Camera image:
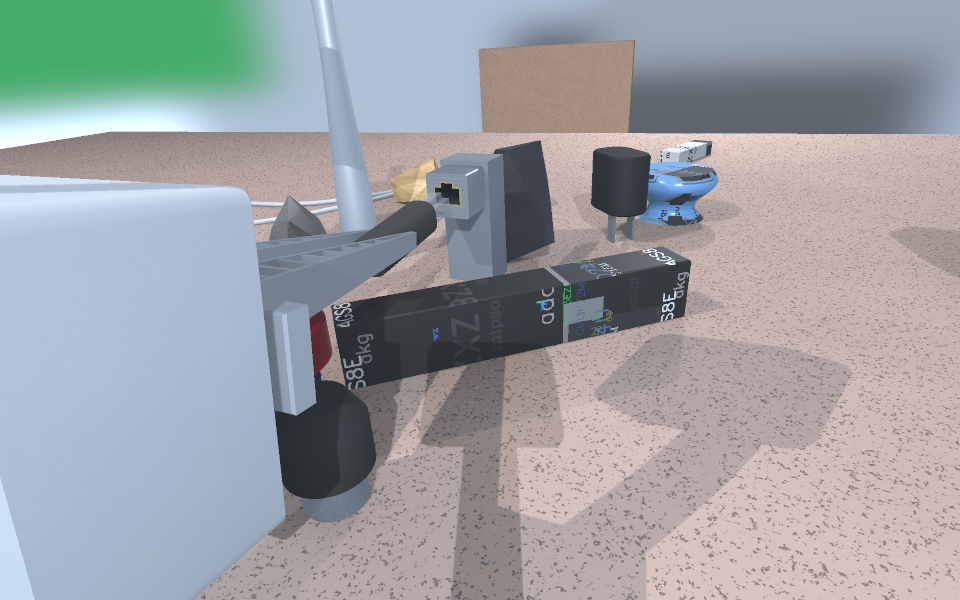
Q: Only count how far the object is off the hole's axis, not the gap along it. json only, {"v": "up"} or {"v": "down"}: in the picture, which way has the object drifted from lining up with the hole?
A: {"v": "down"}

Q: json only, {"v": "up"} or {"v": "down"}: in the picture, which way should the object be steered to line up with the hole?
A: {"v": "up"}

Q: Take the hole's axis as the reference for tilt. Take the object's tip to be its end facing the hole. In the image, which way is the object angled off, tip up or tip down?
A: Tip up

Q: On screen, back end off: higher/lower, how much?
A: Lower, 5.1°
